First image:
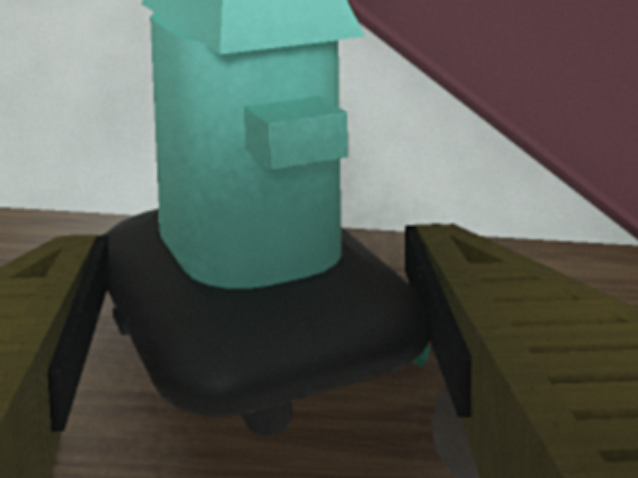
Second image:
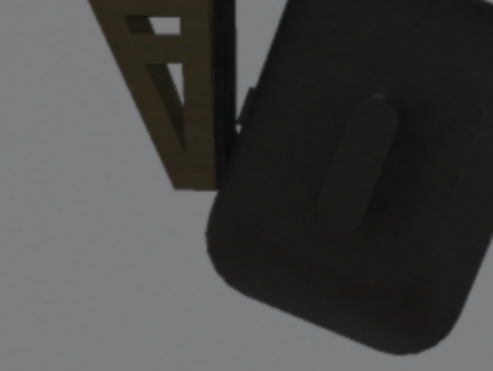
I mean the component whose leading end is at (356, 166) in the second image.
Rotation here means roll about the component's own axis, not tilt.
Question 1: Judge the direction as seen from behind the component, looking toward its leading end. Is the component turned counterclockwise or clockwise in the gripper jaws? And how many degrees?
Counterclockwise, 21°

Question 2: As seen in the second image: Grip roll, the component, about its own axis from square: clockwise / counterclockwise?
Clockwise

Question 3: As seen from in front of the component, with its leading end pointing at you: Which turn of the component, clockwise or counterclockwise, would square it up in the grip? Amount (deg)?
Counterclockwise, 21°

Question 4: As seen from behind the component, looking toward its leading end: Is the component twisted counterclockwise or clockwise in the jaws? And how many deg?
Counterclockwise, 21°
